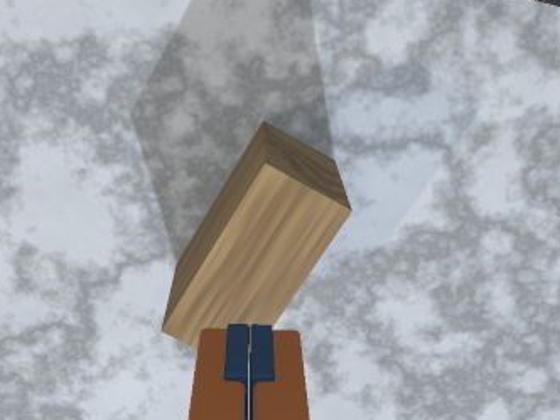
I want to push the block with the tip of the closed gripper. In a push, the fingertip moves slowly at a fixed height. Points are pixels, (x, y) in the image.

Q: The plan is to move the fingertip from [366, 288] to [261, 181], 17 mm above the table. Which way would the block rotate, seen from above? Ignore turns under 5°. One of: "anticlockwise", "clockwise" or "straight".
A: anticlockwise
